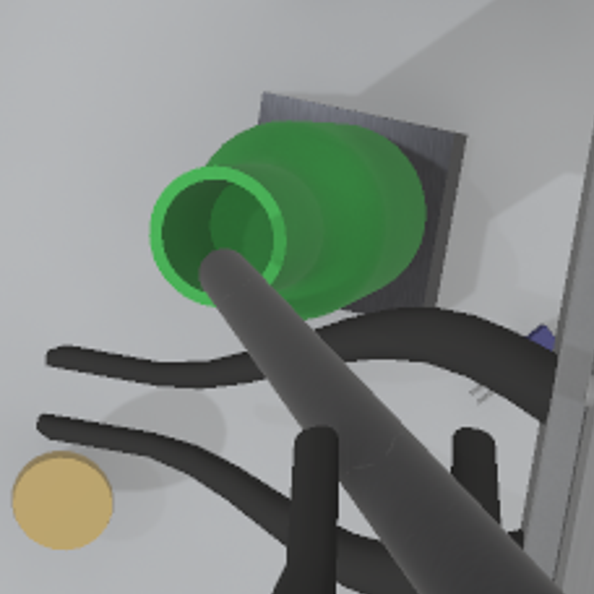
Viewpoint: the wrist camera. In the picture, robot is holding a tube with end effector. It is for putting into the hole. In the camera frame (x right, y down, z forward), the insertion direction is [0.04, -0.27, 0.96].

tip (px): (225, 275)
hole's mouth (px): (217, 237)
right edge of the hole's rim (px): (273, 237)
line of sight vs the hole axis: 14°
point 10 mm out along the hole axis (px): (201, 240)
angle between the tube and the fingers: 26°
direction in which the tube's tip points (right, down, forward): [-0.29, -0.32, 0.90]
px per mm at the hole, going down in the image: 6.9
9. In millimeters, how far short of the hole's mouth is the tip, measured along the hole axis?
Can't tell exactly from nearly end-on: roughly 0 to 21 mm. A side view would settle it.
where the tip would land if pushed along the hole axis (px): (240, 270)
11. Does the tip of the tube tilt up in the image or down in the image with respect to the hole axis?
up
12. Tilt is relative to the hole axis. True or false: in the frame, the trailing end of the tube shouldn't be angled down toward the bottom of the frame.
True
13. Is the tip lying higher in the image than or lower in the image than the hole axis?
lower
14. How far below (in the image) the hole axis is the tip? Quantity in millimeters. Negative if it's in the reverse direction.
5
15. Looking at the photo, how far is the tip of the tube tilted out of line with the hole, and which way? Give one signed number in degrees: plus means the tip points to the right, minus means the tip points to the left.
-19°
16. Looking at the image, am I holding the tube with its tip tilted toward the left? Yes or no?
Yes
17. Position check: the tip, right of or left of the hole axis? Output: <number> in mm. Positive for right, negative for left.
3
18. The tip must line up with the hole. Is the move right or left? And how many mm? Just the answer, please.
3 mm left
